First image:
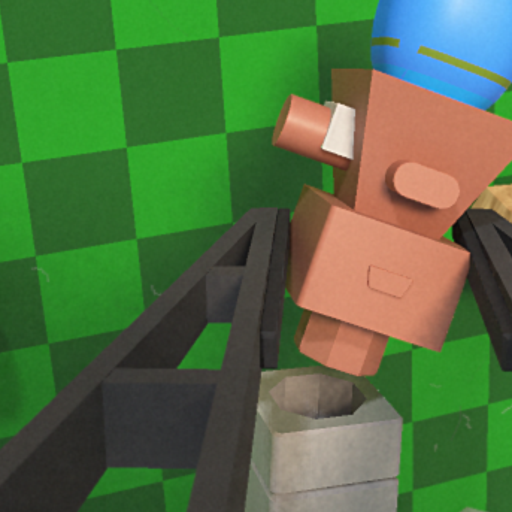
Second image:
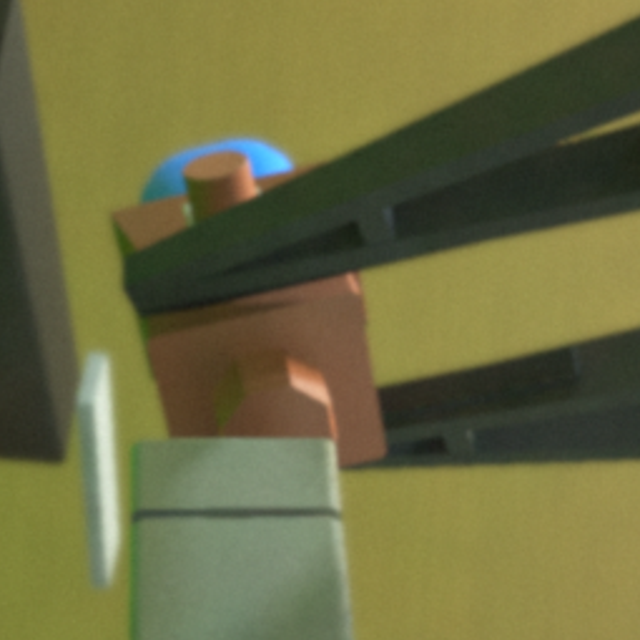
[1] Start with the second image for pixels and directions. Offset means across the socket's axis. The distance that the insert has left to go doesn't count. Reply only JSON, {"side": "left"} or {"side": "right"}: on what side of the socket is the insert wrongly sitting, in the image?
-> {"side": "right"}

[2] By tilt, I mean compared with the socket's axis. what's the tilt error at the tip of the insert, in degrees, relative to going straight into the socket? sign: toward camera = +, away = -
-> +19°

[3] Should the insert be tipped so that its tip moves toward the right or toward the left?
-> Its tip should move toward the left.

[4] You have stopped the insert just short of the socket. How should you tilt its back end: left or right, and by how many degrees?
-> Right, 5°

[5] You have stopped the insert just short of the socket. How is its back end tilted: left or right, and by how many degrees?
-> Left, 5°
